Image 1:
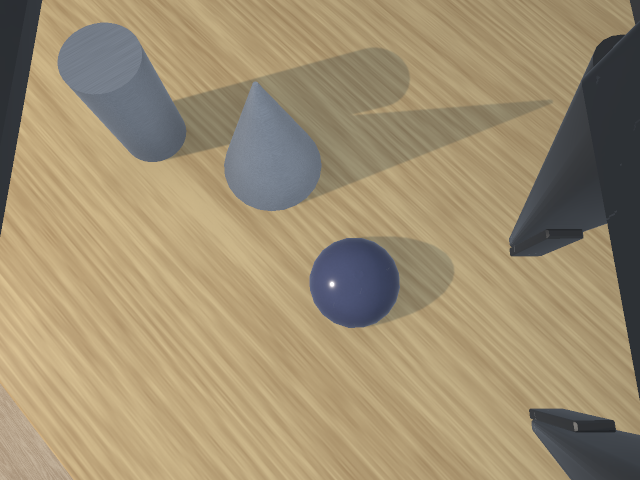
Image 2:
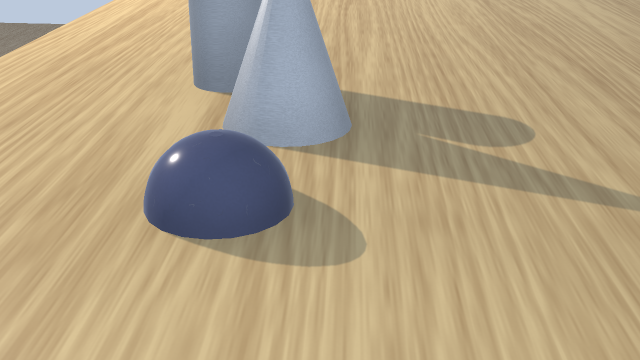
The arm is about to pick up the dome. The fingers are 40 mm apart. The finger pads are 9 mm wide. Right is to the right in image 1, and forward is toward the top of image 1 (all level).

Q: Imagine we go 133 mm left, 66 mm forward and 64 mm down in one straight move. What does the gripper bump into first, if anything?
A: Nothing
